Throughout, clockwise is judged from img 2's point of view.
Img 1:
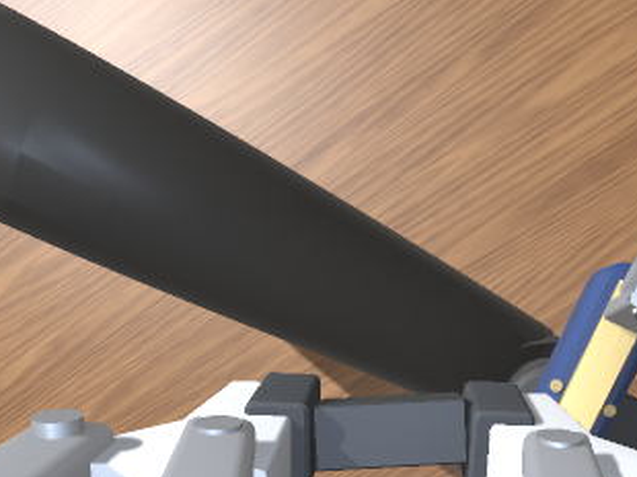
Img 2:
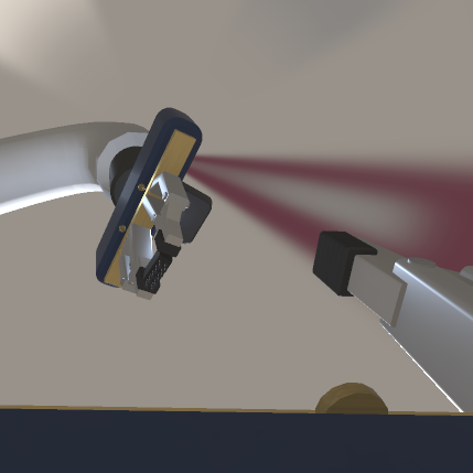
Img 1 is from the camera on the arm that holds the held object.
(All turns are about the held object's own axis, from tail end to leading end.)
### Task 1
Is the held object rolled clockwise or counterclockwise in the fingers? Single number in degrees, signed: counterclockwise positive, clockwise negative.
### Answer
-5
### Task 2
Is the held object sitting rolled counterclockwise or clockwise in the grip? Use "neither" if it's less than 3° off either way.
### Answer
Clockwise
